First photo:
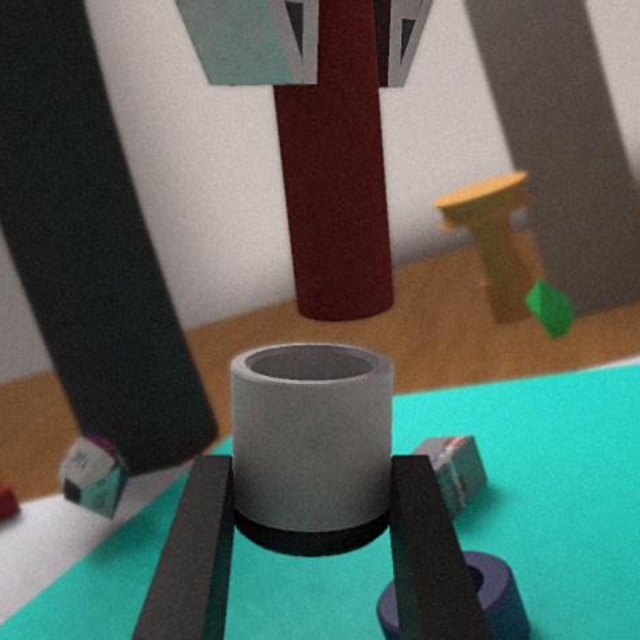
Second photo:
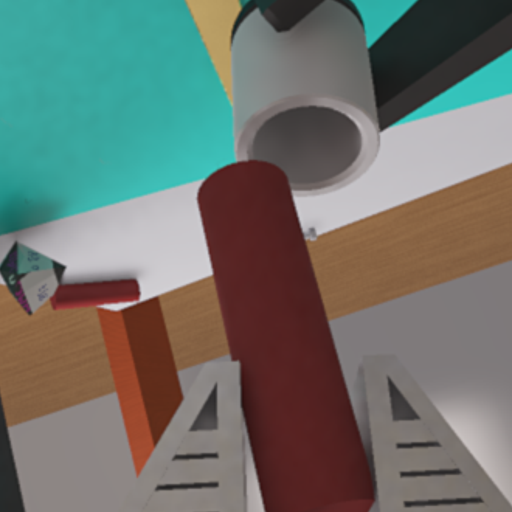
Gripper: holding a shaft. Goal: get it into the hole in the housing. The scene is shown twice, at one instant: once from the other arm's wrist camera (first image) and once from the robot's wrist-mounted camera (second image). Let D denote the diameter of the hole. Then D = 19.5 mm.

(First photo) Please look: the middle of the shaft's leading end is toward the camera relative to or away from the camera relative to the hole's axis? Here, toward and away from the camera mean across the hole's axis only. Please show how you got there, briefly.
The first photo: leading end at (345, 304), hole at (311, 361)
The second photo: leading end at (243, 193), hole at (307, 151)
Let g be the gap along the axis, d the offset away from the first photo's camera, and s the offset to the right in the first photo
s ≈ 5.5 mm
In the first photo it looks 9.5 mm out along the axis: 0.96 g + 0.26 d - 0.01 s = 9.5
In the second photo it looks -11.8 mm across the axis (right is positive): -0.86 d - 0.51 s = -11.8
Solving: g = 7.1 mm, d = 10.5 mm
Answer: away
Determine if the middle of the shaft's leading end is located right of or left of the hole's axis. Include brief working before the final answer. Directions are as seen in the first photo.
Leading end at (345, 304), hole at (311, 361)
Gap along the axis ≈ 7.0 mm
Pushed straight in, it lands at (345, 345)
Its miss has a component of 33.4 px right
Scale that way ≈ 6.13 px/mm
Offset = 33.4 / 6.13 = 5.4 mm
Answer: right
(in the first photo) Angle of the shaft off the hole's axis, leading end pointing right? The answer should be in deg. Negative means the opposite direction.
6
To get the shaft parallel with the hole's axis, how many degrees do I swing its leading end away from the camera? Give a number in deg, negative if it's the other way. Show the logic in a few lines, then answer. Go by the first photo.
If it were straight, the shaft would be seen about 78° from end-on
It's seen about 71° from end-on
Its back end leans 78 - 71 = 7° toward the camera, so its leading end points away from the camera
Answer: -7
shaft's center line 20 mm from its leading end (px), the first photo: (334, 187)
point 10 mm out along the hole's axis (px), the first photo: (311, 299)
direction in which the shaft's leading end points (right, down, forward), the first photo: [0.10, 0.93, 0.34]
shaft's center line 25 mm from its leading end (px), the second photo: (274, 317)
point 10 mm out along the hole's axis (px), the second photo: (311, 198)
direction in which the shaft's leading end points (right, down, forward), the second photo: [-0.23, -0.90, 0.37]
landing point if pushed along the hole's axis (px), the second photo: (241, 161)
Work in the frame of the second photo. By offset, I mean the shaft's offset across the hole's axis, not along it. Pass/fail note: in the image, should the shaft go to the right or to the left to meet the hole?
To the right
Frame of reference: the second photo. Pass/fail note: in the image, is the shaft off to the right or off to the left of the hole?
Off to the left
